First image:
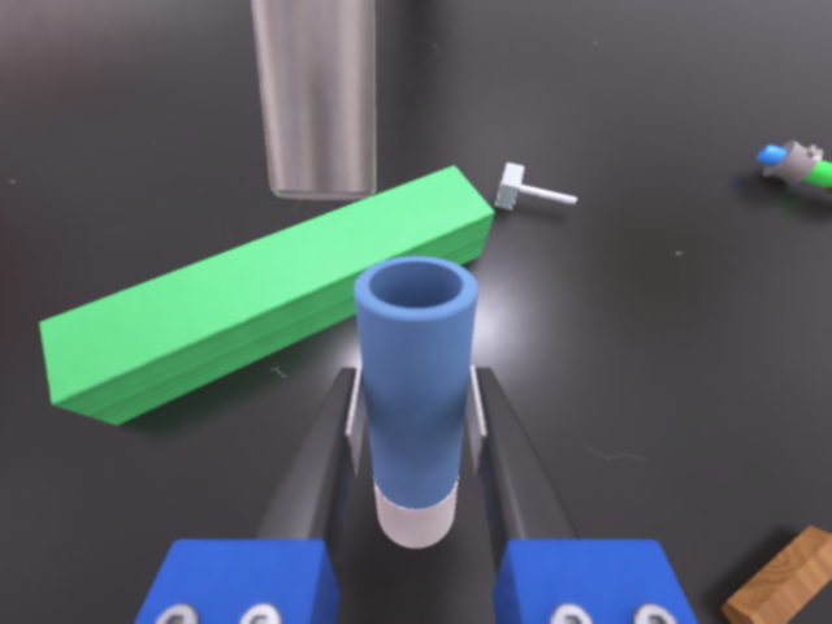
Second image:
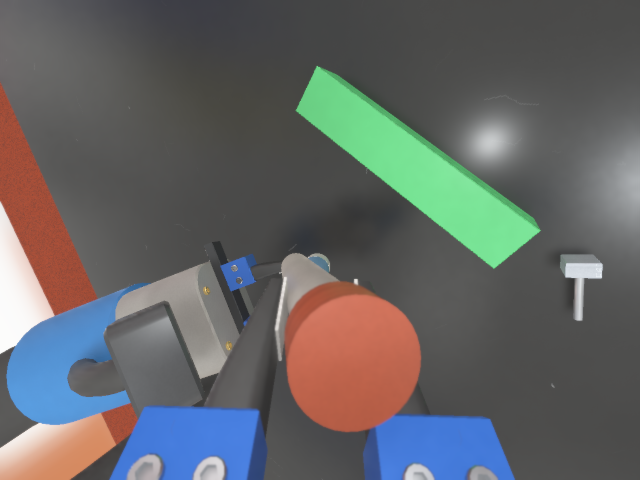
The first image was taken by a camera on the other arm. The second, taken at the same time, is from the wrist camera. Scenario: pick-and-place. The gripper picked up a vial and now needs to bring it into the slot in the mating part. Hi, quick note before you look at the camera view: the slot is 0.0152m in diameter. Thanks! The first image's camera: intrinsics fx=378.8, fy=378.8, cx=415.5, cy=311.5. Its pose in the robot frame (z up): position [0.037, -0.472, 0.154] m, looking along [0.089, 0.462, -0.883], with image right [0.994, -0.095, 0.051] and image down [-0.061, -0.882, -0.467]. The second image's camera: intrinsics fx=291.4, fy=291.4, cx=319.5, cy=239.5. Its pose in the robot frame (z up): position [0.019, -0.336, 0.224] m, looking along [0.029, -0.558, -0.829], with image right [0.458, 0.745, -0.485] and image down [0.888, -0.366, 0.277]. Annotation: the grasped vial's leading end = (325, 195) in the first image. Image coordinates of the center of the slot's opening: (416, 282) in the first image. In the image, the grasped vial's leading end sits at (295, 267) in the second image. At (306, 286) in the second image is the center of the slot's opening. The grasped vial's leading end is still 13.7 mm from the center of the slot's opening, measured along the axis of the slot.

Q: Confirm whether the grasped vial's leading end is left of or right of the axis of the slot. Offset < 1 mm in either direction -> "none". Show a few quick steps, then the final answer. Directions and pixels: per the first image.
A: Tip at (325, 195), slot at (416, 282)
Gap along the axis ≈ 13.7 mm
Pushed straight in, it lands at (336, 279)
Its miss has a component of 79.1 px left
Scale that way ≈ 6.18 px/mm
Offset = 79.1 / 6.18 = 12.8 mm
Answer: Left
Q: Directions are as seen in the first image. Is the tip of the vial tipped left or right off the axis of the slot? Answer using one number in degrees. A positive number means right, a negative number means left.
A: -3
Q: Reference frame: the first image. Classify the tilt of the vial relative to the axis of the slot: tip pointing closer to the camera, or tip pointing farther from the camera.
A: Closer
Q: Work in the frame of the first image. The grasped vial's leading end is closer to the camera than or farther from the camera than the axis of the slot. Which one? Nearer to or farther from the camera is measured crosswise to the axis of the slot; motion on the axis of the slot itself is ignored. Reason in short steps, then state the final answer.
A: The first image: tip at (325, 195), slot at (416, 282)
The second image: tip at (295, 267), slot at (306, 286)
Let g be the gap along the axis, d the offset away from the first image's camera, and s the offset to the right in the first image
s ≈ -12.8 mm
In the first image it looks 12.4 mm out along the axis: 0.87 g + 0.49 d + 0.06 s = 12.4
In the second image it looks -5.5 mm out along the axis: 0.26 g - 0.8 d + 0.54 s = -5.5
Solving: g = 13.6 mm, d = 2.7 mm
Answer: Farther
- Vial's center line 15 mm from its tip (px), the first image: (318, 74)
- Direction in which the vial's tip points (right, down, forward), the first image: [-0.03, 0.93, 0.35]
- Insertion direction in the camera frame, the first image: [0.00, 0.83, 0.56]
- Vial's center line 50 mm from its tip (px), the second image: (306, 284)
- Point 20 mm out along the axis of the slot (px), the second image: (301, 295)
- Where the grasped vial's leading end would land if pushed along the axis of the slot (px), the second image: (299, 263)
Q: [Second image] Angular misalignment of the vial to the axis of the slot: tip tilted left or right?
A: Left
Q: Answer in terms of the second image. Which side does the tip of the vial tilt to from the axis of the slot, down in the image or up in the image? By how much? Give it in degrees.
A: Down, 3 degrees
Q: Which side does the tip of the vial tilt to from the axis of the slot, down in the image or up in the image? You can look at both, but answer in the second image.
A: Down
